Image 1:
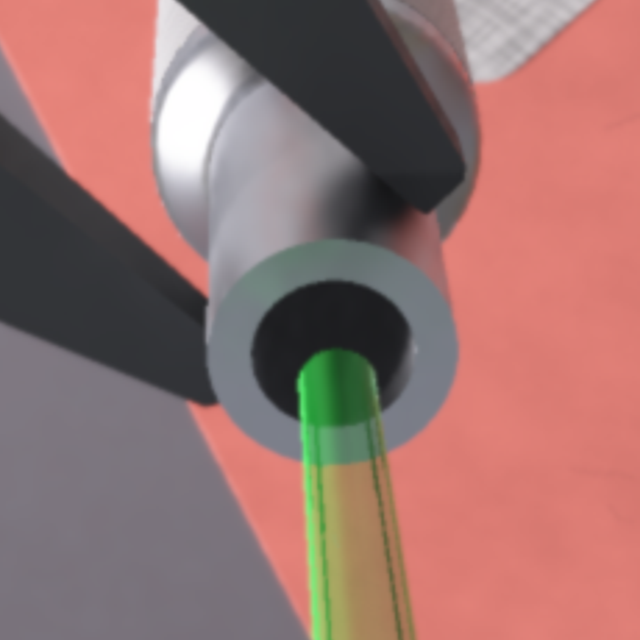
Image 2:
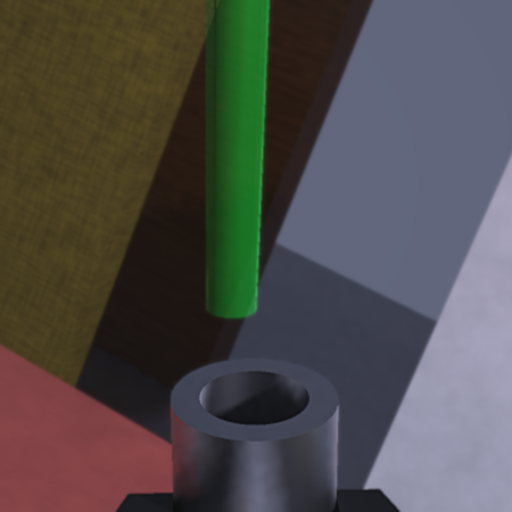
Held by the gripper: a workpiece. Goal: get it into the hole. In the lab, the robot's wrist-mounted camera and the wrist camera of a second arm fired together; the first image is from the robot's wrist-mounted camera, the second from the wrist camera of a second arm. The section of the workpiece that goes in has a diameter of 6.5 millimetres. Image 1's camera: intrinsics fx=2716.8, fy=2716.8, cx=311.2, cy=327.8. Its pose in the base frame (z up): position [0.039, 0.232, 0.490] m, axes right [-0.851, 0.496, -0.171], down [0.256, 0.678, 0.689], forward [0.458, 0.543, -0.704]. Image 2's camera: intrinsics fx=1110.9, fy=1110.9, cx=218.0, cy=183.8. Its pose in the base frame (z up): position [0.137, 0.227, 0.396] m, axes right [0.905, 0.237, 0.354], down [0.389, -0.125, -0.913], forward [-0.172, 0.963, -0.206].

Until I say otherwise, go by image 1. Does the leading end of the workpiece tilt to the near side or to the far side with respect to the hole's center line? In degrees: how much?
3 degrees to the near side
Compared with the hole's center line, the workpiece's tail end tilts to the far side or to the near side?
far side
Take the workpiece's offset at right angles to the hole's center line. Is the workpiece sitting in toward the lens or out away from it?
in
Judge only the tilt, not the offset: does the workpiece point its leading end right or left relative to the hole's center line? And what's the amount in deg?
1 degree left
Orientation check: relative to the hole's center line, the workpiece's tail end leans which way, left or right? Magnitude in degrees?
1 degree right
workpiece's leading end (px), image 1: [337, 382]
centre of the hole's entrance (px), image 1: [333, 354]
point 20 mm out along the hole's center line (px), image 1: [343, 487]
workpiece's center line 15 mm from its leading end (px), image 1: [349, 499]
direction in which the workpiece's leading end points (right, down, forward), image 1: [-0.05, -0.48, 0.88]
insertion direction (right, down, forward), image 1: [-0.03, -0.43, 0.90]
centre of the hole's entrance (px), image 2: [254, 396]
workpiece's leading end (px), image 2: [231, 308]
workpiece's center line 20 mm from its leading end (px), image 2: [235, 120]
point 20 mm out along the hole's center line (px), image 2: [254, 225]
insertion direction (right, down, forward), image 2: [0.01, 0.95, 0.31]
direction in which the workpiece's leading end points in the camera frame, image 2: [-0.02, 0.97, 0.26]
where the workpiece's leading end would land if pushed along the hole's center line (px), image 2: [232, 409]
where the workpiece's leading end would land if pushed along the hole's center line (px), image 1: [331, 309]
